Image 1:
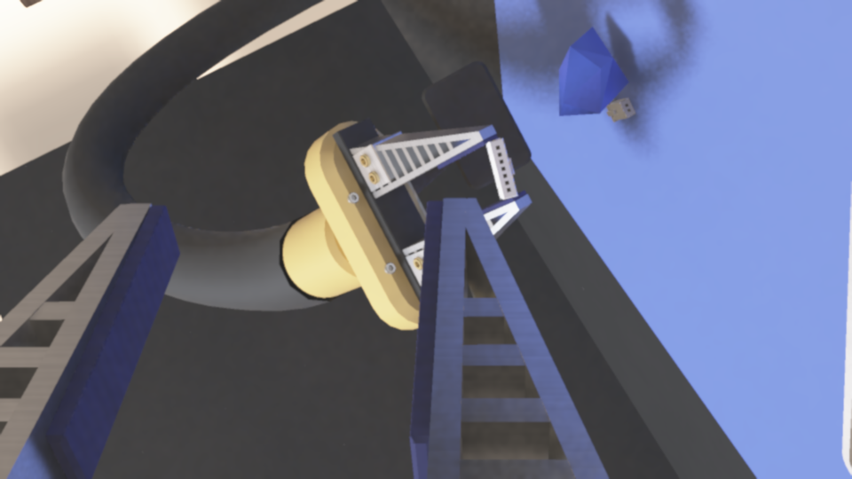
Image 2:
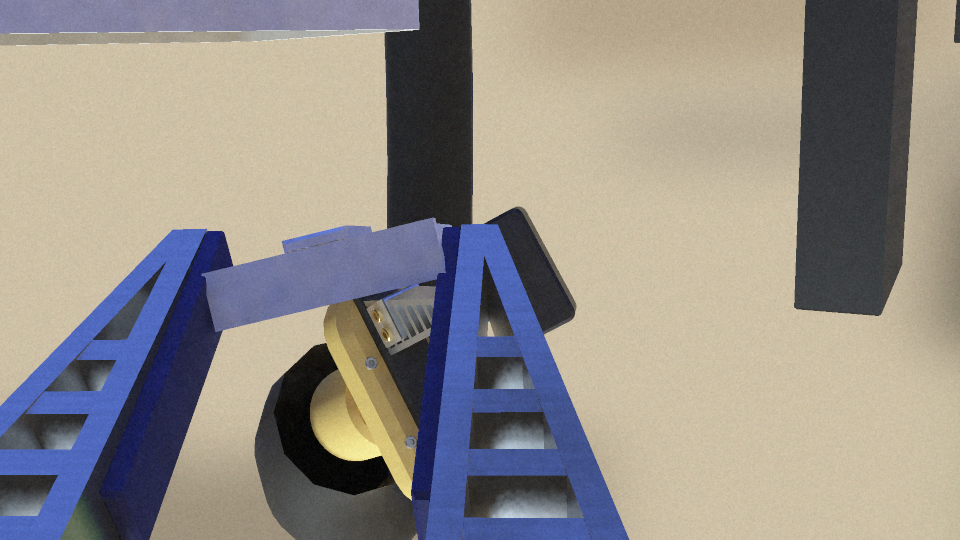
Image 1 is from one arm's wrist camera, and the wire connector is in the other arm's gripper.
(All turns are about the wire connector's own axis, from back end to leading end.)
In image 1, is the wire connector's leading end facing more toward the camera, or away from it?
Toward
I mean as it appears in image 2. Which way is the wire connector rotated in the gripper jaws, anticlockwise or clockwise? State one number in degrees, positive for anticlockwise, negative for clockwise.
13
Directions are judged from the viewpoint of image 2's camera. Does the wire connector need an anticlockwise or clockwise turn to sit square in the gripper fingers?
Clockwise
